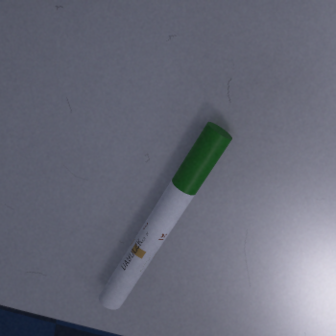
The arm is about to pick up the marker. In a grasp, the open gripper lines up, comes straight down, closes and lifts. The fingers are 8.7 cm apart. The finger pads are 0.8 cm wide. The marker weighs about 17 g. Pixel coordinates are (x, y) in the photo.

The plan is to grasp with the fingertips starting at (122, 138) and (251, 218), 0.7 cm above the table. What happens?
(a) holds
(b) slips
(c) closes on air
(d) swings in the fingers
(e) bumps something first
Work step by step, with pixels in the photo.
Way in: clear.
The fingers overlap it by 0.9 cm from their tips.
Width at the pads: 1.5 cm
Once gripped, the pads press on it head-on.
Weight: about 17 g
Center of mass: (159, 223), 3.4 cm horizontally from the middle of where it's gripped
The pads can hold that.
Answer: a
